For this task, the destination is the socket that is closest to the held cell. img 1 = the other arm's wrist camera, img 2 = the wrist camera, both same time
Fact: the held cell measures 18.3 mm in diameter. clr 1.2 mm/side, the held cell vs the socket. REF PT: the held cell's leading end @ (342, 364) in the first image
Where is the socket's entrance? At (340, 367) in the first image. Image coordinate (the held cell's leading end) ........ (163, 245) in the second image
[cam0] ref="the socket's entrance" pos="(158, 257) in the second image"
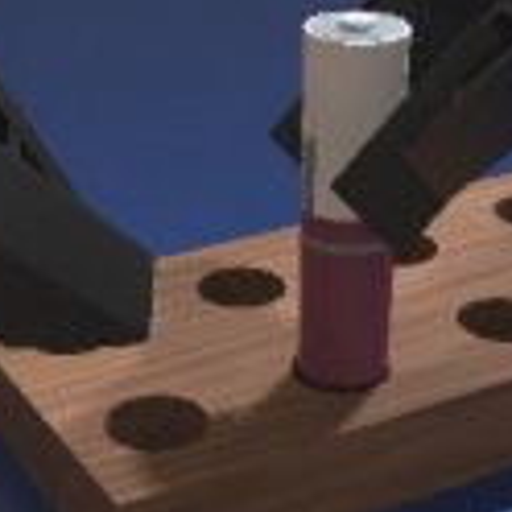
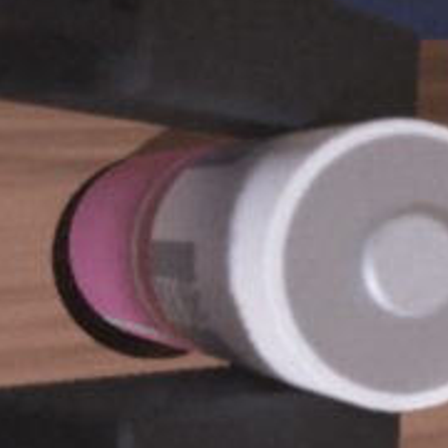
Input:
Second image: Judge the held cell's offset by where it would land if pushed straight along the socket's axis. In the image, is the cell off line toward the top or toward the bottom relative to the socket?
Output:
Toward the top

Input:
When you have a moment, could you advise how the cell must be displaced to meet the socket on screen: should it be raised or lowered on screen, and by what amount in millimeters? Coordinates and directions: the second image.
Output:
Lowered, 1.2 mm
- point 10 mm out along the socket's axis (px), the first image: (342, 323)
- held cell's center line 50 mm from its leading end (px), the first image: (353, 115)
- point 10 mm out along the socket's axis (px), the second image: (183, 259)
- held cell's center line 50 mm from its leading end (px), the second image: (330, 258)
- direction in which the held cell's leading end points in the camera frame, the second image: [-0.47, -0.03, 0.88]
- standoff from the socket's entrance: 1.4 mm
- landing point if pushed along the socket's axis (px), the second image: (160, 245)
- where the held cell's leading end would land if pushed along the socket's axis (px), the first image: (342, 370)
